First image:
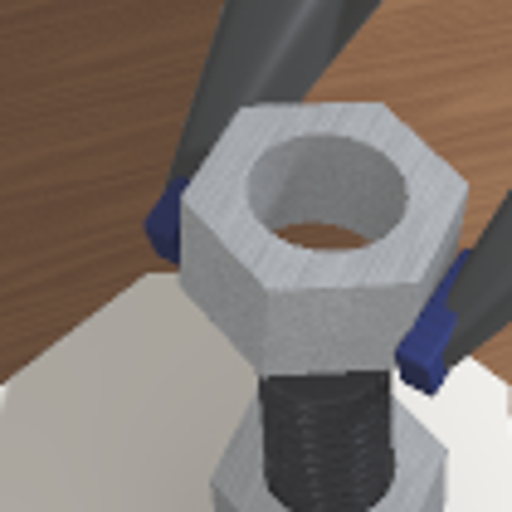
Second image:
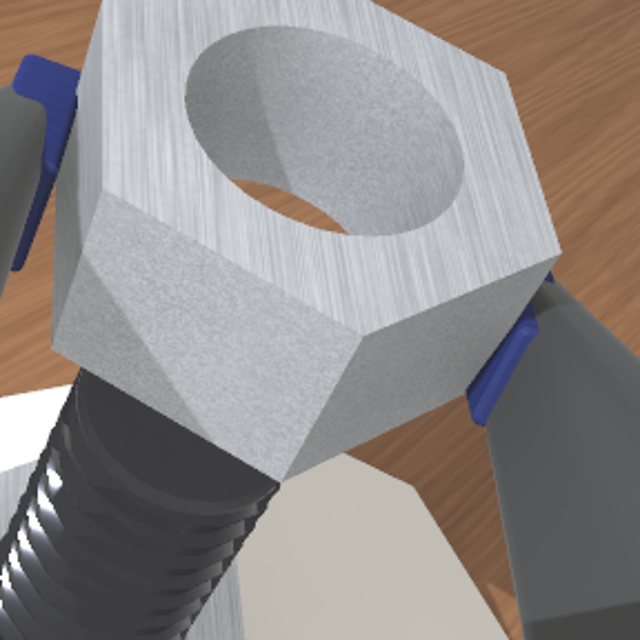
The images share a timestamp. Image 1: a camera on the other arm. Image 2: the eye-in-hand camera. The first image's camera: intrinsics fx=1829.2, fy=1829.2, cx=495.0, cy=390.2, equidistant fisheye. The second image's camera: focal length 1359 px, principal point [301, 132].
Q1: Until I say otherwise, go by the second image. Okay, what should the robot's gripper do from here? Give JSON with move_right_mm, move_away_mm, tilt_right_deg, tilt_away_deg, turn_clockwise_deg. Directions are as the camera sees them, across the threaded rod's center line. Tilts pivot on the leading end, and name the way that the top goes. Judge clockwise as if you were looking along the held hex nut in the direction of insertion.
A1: {"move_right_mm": 0.3, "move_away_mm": -1.0, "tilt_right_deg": 2, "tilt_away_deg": 6, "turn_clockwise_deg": 0}
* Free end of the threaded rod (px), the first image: [323, 347]
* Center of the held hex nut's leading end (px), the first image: [317, 279]
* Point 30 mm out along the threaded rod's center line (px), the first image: [319, 230]
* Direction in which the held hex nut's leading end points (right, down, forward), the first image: [-0.15, 0.61, 0.78]
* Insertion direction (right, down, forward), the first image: [-0.05, 0.58, 0.81]
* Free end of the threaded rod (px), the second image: [189, 409]
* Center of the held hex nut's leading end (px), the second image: [257, 276]
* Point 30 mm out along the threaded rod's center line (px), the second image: [300, 201]
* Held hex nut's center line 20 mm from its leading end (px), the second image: [326, 127]
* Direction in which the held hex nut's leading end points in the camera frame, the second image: [-0.31, 0.70, 0.64]
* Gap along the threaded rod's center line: 19 mm
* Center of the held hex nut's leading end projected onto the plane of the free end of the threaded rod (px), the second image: [190, 401]
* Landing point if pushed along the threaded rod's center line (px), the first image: [320, 351]

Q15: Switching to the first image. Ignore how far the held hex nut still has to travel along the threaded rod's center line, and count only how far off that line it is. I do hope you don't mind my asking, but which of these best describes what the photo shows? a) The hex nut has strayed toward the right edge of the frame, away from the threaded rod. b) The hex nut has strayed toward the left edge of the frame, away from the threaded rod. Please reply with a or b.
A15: b
